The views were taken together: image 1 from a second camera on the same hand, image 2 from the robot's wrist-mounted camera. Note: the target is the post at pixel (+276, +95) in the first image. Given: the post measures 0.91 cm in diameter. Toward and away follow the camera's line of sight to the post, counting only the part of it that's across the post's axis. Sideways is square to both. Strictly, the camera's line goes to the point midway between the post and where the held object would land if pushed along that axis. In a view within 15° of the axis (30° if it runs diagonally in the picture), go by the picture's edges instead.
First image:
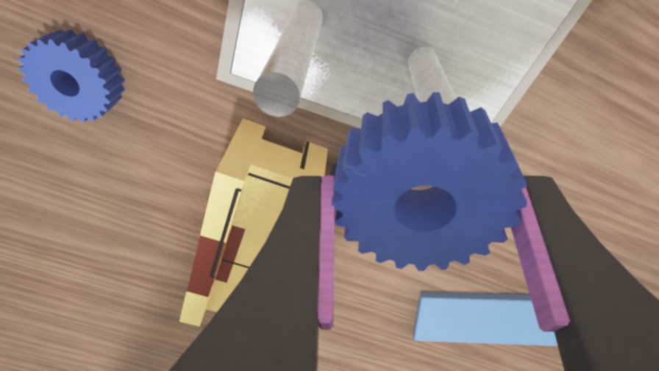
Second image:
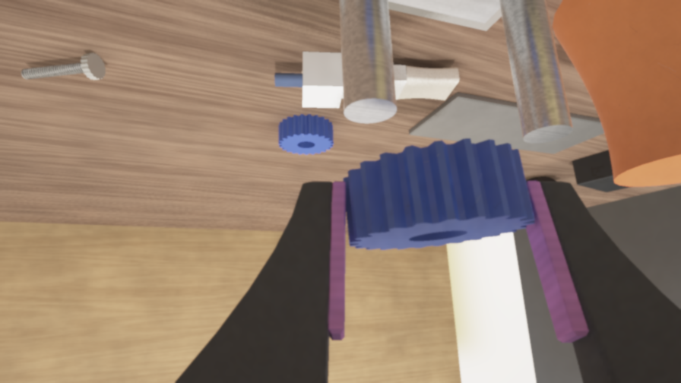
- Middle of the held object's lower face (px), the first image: x=419, y=169
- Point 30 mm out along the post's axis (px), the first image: x=236, y=195
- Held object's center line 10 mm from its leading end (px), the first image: x=424, y=205
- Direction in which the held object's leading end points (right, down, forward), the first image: [0.12, -0.62, 0.78]
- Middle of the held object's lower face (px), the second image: x=427, y=173
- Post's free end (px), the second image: x=547, y=134
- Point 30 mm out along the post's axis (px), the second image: x=576, y=286
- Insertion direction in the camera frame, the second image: [-0.03, -0.96, 0.27]
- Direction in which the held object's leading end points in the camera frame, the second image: [-0.09, -0.96, 0.27]
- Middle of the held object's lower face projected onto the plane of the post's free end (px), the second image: x=422, y=120
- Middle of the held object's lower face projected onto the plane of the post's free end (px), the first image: x=413, y=139

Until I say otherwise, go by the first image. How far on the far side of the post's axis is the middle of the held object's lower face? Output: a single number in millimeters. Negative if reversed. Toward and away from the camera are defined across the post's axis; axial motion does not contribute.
8.3

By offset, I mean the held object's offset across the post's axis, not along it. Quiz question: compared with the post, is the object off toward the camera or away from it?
Away from it

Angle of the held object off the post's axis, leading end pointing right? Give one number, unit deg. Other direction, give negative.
3

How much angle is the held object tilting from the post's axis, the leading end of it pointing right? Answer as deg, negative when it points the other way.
3
